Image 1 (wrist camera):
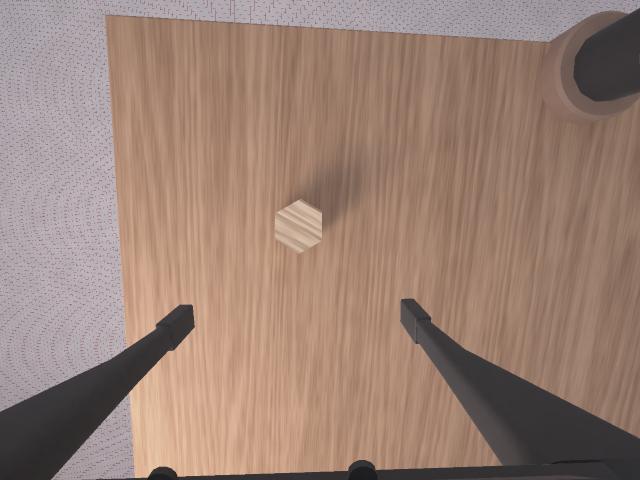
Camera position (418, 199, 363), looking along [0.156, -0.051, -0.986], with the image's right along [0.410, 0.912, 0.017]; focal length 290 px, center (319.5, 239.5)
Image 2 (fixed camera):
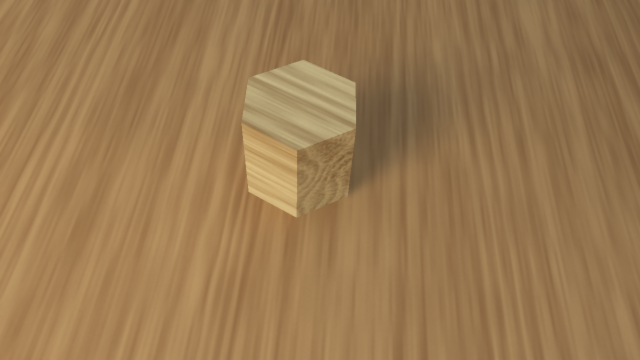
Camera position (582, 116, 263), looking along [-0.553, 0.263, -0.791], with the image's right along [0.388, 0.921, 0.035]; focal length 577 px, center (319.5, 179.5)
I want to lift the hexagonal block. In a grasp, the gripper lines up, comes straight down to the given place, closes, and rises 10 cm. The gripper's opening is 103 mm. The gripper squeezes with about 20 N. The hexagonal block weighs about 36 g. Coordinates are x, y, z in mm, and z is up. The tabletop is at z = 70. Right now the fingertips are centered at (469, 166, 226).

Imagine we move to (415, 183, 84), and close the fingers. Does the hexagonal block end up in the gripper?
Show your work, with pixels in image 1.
Open fingertips: (244, 196) and (352, 194)
Their height above the table: 14 mm
Way in: clear.
The fingers overlap it by 27 mm from their tips.
They only catch its edge, so the first finger pushes it aside.
Answer: No.
